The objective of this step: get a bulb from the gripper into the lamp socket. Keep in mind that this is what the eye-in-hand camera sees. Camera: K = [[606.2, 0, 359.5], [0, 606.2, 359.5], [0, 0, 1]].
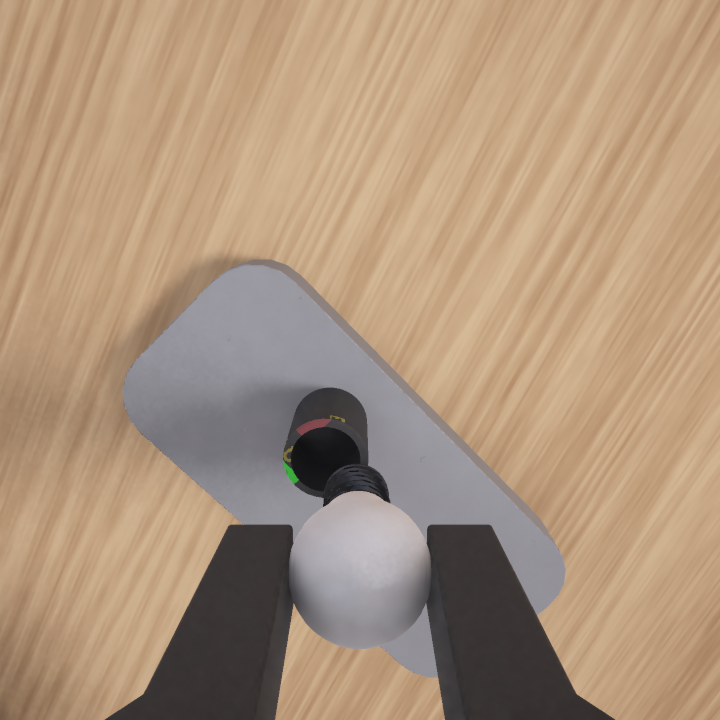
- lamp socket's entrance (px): (325, 459)
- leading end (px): (356, 492)
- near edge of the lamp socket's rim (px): (327, 427)
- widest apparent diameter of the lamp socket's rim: 70 px
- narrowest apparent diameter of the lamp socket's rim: 64 px
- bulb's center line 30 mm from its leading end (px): (361, 590)
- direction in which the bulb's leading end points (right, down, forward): [-0.03, -0.23, 0.97]
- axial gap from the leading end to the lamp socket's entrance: 1.2 mm
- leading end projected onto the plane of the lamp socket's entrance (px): (356, 489)
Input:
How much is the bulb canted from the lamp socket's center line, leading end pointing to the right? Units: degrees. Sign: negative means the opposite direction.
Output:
-1
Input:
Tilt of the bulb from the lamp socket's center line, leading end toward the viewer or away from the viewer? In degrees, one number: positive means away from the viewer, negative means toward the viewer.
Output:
1
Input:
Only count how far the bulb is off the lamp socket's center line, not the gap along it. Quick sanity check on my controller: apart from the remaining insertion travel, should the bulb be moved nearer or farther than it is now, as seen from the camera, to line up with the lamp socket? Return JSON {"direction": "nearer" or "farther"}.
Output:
{"direction": "nearer"}
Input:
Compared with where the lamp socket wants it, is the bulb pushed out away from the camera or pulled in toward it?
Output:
Pushed out
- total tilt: 2°
